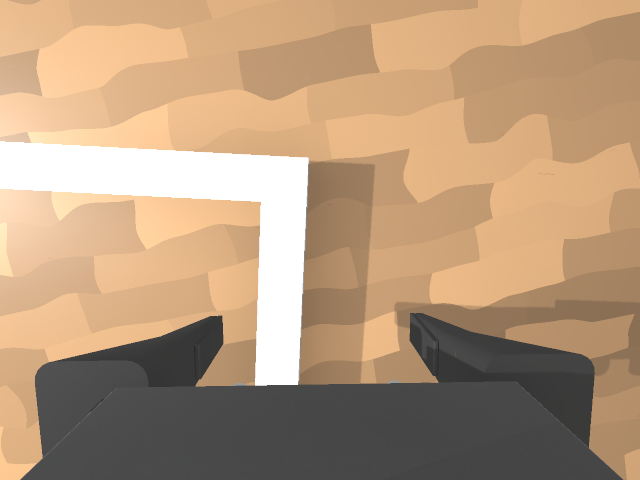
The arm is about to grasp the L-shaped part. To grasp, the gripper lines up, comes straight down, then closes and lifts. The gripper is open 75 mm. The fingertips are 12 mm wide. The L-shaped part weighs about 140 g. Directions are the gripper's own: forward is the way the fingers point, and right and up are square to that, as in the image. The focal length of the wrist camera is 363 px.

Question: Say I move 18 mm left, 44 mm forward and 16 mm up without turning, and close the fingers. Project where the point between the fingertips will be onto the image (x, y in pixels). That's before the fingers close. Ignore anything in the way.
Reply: [282, 268]

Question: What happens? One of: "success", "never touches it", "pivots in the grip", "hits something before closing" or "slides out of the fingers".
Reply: success
